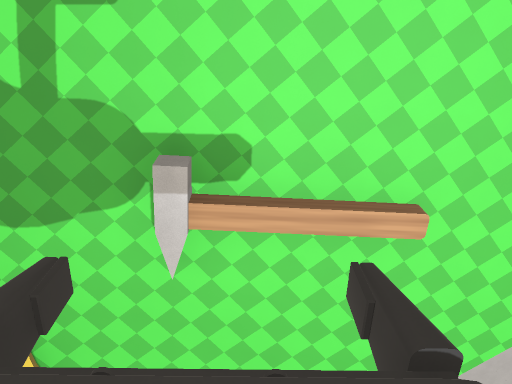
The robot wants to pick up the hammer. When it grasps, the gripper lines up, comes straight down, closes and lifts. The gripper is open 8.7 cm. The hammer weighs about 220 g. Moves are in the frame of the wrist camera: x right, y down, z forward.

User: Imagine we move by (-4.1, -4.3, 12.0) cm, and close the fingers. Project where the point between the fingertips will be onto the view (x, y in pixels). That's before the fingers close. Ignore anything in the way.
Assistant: (164, 166)

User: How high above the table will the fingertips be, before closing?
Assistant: 1.0 cm

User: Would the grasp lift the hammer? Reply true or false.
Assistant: true
